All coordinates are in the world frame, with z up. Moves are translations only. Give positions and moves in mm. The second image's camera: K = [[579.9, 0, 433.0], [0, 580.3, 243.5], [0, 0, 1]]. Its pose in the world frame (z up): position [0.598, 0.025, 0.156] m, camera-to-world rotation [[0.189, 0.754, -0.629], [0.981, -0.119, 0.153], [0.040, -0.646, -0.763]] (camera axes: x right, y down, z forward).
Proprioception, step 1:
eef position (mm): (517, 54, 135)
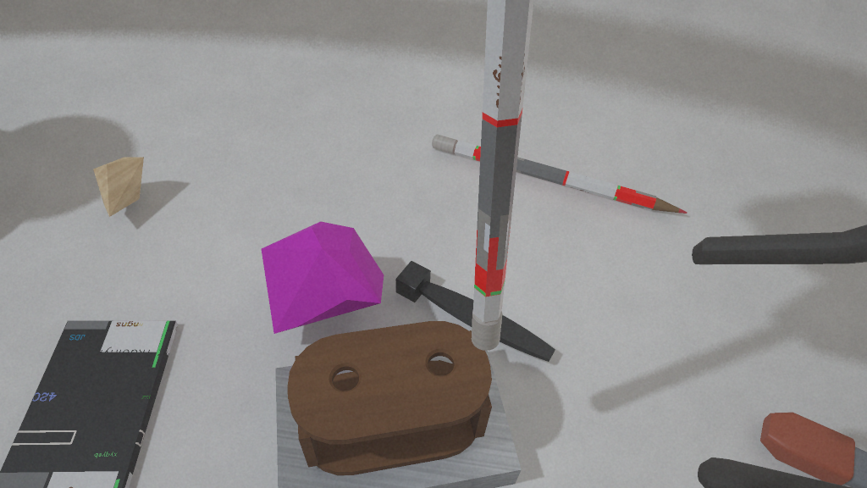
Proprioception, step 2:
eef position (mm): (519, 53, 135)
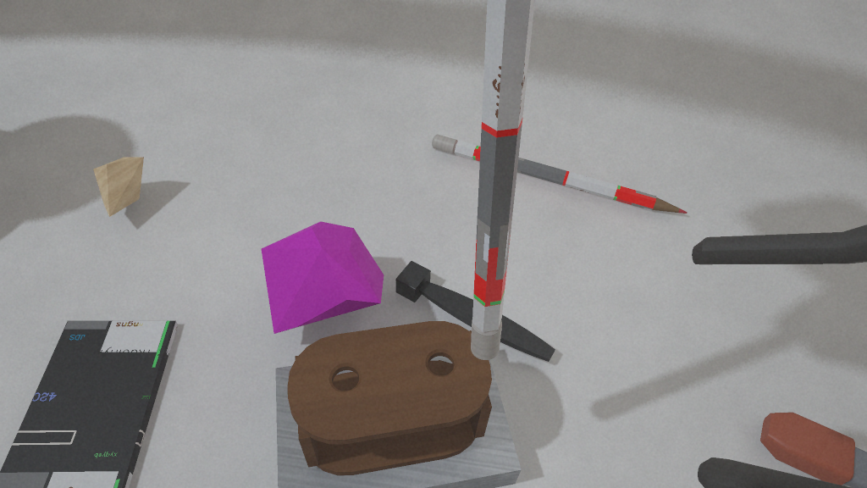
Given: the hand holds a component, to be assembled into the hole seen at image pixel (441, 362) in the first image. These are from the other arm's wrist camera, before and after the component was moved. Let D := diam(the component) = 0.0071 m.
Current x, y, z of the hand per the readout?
(519, 53, 135)
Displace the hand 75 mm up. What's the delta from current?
(0, 0, 75)
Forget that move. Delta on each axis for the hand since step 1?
(2, -1, 0)
